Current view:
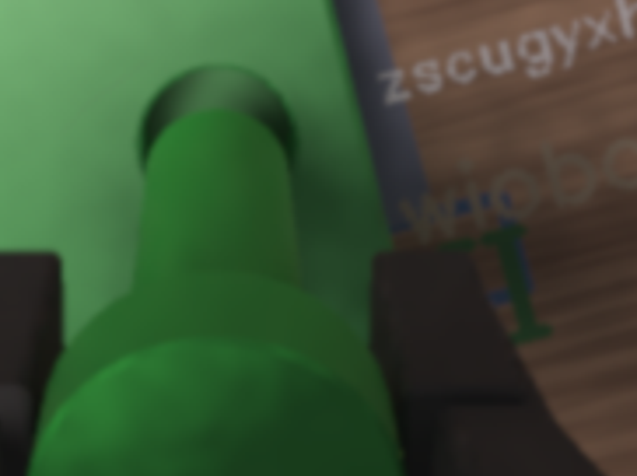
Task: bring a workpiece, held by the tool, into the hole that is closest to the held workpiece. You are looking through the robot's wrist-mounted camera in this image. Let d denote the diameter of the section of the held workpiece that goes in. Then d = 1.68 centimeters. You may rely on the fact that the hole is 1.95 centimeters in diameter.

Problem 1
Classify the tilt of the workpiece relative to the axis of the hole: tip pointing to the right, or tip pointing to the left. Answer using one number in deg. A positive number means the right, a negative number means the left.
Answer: -1

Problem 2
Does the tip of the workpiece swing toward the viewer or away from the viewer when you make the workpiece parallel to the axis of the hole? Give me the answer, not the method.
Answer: away

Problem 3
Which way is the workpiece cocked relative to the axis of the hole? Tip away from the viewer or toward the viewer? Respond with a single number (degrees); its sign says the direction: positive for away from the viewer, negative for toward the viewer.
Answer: -6

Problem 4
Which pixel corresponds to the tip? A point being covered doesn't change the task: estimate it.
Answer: (216, 172)

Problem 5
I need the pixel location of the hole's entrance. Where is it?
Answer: (217, 144)

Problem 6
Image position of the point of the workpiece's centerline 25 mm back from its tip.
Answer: (216, 268)

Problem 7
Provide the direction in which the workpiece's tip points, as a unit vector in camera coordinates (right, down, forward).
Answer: [0.00, -0.23, 0.97]

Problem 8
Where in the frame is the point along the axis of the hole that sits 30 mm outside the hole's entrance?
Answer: (213, 222)

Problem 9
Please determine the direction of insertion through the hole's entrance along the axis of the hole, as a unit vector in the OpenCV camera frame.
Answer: [0.02, -0.13, 0.99]

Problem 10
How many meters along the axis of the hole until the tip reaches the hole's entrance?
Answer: 0.0091 m

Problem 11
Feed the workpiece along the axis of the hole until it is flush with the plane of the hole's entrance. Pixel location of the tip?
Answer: (218, 151)

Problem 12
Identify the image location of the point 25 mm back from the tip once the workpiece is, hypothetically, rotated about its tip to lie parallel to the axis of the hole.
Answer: (212, 243)
